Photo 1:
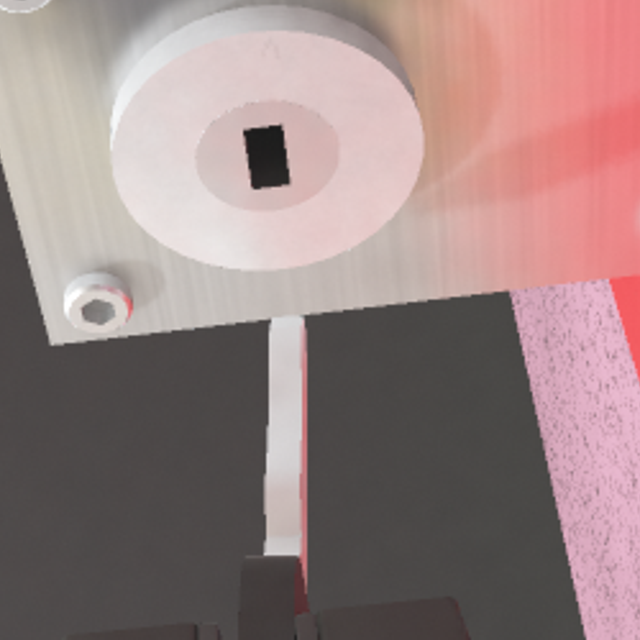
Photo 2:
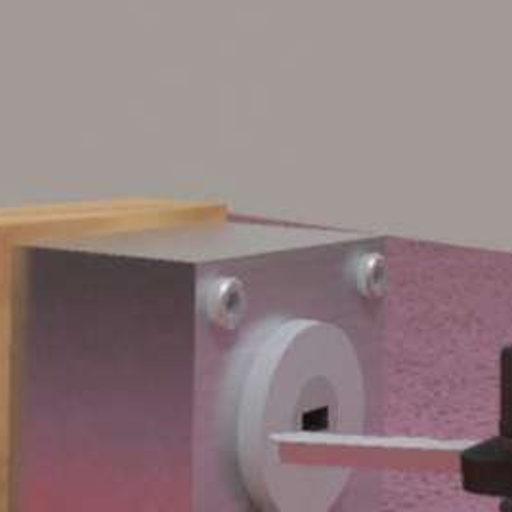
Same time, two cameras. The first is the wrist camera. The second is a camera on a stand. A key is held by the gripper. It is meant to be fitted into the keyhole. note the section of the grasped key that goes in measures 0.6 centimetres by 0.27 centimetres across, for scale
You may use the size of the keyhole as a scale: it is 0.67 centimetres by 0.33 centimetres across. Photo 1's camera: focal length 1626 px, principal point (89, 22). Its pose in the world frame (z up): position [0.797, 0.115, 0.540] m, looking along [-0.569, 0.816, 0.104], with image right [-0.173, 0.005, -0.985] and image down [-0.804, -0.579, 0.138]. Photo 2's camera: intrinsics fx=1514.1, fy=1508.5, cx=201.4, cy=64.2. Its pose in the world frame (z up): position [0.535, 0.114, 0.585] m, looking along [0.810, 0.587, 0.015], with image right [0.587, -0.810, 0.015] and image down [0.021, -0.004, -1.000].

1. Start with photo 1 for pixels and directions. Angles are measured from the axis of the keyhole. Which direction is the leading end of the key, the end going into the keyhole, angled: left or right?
right

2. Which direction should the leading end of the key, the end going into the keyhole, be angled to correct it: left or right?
left

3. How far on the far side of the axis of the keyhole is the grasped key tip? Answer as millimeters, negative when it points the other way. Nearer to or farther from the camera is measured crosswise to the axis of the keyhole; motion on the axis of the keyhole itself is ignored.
+16.1

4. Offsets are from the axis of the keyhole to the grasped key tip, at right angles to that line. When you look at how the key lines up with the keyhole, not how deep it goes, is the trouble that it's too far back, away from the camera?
Yes
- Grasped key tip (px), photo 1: (289, 323)
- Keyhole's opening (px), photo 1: (267, 157)
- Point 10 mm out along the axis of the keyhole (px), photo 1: (277, 239)
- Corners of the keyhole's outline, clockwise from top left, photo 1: (242, 129), (282, 123), (290, 184), (251, 189)
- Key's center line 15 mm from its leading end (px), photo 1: (286, 462)
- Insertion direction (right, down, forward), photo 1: [0.00, -0.58, 0.82]
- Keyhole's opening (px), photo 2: (315, 421)
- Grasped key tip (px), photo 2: (272, 446)
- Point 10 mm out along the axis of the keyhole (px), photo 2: (381, 432)
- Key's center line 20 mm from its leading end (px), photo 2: (416, 453)
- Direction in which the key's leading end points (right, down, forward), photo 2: [-0.81, 0.10, 0.58]
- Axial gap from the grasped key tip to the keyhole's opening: 3.7 mm
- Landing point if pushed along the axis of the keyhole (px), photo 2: (247, 441)
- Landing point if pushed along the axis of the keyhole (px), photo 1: (285, 293)

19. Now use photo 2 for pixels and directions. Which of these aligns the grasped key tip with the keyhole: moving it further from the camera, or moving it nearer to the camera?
Further
